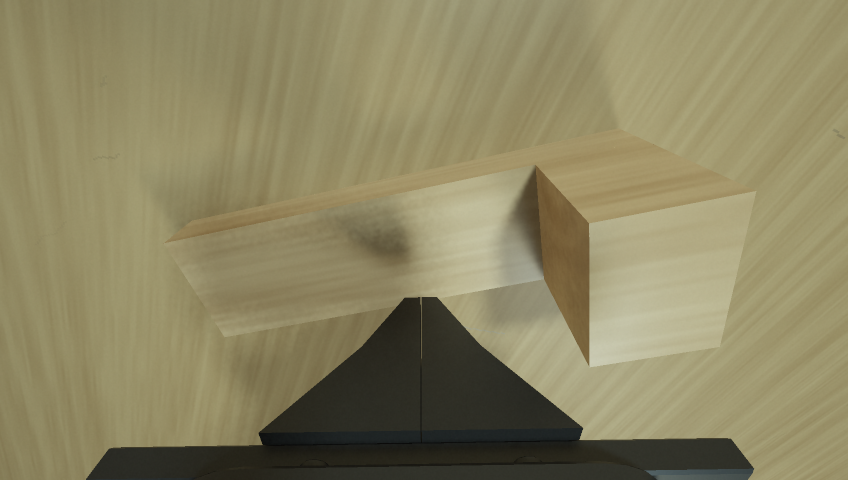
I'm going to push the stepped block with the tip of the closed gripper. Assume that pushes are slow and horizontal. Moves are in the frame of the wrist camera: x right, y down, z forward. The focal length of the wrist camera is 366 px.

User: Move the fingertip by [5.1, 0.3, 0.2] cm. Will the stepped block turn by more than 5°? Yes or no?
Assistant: No

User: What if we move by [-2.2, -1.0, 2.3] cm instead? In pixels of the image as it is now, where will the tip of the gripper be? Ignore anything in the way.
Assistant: [361, 268]

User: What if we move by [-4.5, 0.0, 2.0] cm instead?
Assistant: [295, 296]

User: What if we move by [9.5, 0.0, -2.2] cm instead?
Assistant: [806, 322]
